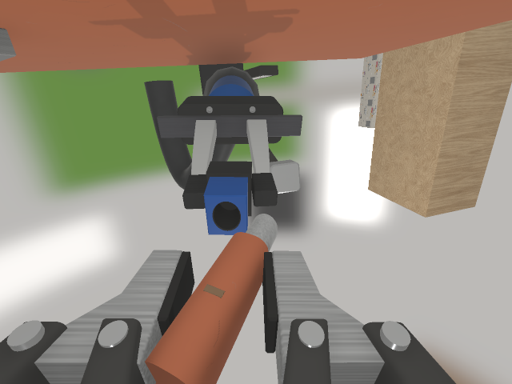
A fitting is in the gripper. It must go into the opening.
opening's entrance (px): (226, 216)
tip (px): (265, 227)
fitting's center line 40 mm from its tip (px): (199, 344)
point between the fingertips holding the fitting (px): (228, 267)
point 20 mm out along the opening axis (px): (220, 256)
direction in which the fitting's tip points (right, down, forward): [0.39, -0.51, 0.77]
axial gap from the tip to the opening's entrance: 9.3 mm
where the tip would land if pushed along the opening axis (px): (264, 211)
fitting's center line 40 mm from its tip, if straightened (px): (274, 356)
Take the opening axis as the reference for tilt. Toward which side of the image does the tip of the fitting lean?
Right
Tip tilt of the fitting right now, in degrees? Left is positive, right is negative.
-23°
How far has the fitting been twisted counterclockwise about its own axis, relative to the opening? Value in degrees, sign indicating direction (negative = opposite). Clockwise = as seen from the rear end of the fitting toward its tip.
0
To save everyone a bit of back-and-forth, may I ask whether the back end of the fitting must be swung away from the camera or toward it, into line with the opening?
Toward
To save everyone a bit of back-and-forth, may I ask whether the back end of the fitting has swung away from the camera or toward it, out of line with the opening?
Away
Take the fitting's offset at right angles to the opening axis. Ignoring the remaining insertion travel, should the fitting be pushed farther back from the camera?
Yes.
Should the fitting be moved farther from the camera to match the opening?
Yes
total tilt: 23°
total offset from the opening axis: 14.7 mm
